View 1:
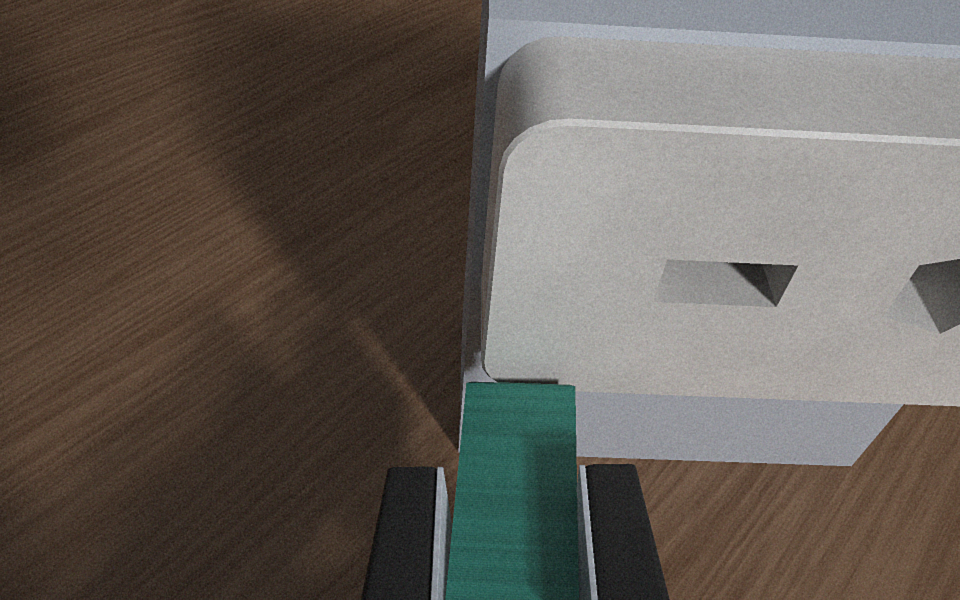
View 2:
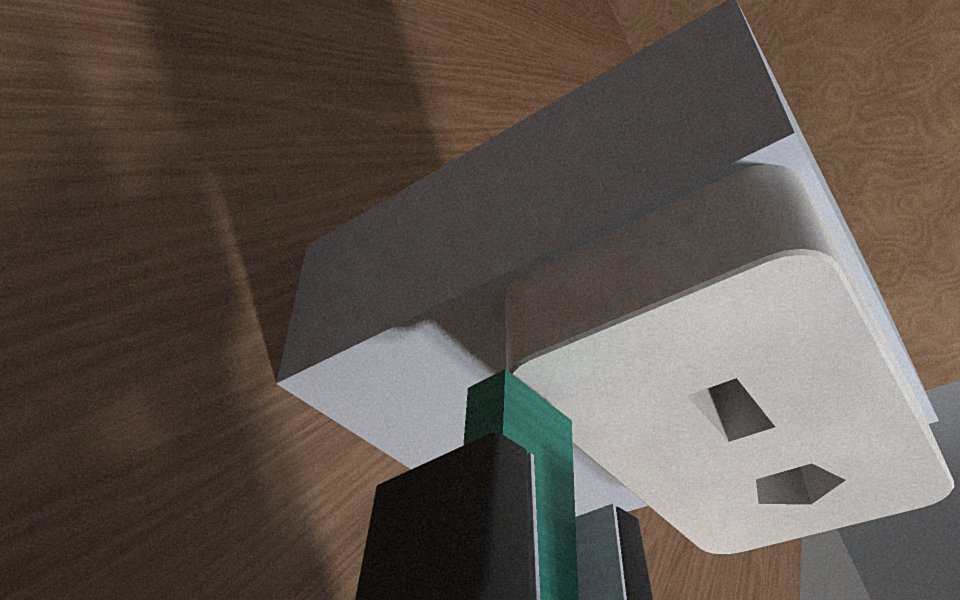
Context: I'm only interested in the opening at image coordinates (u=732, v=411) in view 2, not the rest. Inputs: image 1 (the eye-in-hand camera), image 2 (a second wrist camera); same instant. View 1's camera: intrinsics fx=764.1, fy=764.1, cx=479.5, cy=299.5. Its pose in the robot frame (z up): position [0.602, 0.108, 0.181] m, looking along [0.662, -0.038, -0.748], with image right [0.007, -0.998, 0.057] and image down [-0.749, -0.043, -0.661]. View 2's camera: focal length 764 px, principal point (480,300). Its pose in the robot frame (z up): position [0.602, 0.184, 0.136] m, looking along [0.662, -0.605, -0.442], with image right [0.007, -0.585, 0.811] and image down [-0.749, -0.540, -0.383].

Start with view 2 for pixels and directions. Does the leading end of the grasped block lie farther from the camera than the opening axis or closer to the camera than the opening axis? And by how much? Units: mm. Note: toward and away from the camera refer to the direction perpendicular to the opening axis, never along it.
13.4 mm closer
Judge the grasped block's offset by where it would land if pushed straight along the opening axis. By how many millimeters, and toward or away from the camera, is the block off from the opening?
13.4 mm toward the camera.
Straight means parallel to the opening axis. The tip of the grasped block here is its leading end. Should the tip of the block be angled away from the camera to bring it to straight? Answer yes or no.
no
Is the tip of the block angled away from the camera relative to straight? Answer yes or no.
yes
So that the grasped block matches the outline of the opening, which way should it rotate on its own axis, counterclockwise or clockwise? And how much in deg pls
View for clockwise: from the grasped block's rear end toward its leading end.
6° clockwise
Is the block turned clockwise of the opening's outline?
No.
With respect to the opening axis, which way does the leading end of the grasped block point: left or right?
right
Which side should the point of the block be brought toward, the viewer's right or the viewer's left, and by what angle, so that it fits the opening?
The viewer's left, 2°
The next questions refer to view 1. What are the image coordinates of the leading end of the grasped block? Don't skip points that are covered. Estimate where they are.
(520,394)
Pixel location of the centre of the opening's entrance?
(723,284)
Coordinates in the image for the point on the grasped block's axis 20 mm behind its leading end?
(516,510)
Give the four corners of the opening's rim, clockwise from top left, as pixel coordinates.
(667,259), (798,265), (776,307), (652,301)
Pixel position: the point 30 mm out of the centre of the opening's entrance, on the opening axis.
(778,482)
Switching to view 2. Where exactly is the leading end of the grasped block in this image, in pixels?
(520,400)
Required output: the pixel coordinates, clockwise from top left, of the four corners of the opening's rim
(686,395), (736,378), (775,427), (728,442)
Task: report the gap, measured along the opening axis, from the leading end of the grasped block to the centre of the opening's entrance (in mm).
1.7
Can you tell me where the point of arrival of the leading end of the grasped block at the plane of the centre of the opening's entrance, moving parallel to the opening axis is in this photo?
(520,391)
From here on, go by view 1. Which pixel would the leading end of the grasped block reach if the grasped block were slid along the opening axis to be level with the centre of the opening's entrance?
(520,385)
